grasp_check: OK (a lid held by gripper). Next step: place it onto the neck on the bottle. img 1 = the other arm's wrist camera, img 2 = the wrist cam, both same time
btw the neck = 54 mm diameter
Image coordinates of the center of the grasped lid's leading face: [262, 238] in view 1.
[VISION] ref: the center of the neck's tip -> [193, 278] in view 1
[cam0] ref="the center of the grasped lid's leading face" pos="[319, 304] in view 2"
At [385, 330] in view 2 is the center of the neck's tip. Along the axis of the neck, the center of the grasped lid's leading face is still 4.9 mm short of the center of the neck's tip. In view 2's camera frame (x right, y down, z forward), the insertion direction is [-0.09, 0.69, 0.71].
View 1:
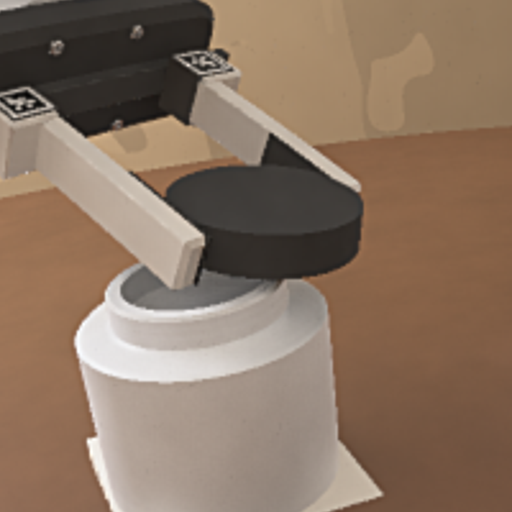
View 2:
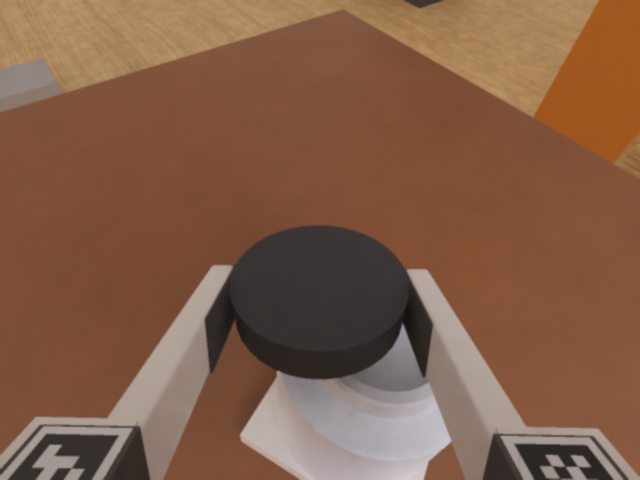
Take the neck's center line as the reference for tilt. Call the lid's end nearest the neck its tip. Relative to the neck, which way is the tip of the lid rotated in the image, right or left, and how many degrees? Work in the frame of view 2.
Right, 7 degrees

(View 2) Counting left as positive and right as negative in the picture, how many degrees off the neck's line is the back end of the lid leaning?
7°

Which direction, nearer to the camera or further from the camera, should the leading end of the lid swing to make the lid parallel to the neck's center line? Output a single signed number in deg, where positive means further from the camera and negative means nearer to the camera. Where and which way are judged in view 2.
7

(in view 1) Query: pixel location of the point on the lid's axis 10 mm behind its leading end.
[263, 208]

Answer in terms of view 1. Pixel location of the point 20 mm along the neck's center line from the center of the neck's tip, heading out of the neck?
[183, 215]

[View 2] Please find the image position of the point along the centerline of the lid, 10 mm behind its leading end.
[319, 284]

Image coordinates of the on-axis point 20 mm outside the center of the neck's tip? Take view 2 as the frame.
[399, 297]

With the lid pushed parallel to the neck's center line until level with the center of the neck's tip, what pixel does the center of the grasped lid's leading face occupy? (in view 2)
[317, 312]

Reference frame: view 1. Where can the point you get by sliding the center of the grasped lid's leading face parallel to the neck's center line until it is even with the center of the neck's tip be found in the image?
[264, 253]

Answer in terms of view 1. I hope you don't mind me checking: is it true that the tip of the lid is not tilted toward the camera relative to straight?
Yes

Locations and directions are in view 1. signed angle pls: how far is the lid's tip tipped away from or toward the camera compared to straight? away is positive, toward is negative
+3°
